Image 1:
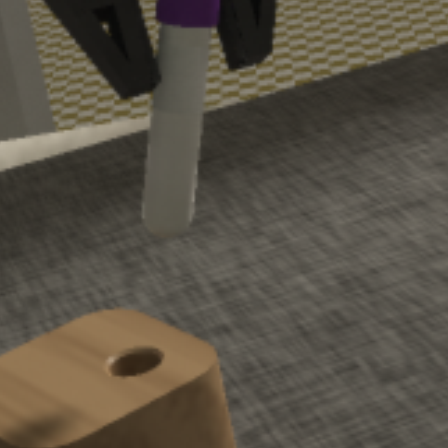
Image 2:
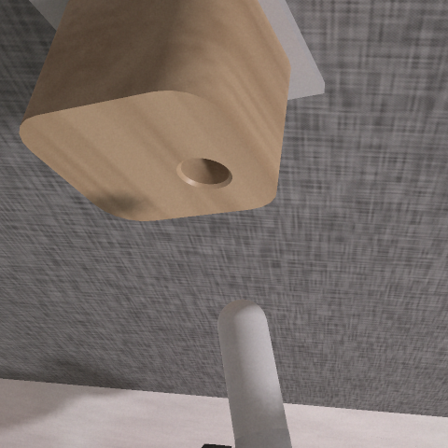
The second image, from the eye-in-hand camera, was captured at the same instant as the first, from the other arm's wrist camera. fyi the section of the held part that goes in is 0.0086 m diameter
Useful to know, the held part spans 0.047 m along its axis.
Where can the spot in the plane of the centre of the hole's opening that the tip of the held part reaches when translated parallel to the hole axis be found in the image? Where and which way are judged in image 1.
[190, 356]

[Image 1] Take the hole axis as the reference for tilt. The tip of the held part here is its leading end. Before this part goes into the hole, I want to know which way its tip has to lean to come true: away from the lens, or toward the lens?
Away from the lens

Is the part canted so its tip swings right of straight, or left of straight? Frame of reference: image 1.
Left

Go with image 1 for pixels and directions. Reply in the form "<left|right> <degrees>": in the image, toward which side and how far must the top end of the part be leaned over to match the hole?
left 17

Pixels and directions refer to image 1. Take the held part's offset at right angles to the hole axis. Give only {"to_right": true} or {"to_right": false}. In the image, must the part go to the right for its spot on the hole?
{"to_right": false}

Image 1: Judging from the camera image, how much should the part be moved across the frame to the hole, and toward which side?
9.9 mm toward the left

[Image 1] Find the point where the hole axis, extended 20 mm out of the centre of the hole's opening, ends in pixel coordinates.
[111, 260]

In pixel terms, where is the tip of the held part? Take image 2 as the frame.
[238, 301]

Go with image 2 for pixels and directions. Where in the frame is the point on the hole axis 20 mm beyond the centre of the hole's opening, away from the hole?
[186, 269]

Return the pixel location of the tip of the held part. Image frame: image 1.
[164, 235]

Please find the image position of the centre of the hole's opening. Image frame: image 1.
[133, 361]

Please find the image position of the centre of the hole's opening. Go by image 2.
[204, 174]

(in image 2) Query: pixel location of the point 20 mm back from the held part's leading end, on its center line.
[258, 417]

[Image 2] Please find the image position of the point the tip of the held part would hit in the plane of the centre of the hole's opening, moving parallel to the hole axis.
[253, 189]

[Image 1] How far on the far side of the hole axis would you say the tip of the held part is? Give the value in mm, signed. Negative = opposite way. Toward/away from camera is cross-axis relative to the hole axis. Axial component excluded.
-2.6

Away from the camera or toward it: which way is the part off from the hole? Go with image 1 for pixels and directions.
toward

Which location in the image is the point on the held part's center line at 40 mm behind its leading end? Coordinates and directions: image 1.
[187, 8]

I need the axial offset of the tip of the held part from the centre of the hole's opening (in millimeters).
23.5 mm

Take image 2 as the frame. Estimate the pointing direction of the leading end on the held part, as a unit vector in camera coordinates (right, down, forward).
[-0.20, -0.84, 0.51]

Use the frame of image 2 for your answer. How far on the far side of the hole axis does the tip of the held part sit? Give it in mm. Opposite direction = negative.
2.6

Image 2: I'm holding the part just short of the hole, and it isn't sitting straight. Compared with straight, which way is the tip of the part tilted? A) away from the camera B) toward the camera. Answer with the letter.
A
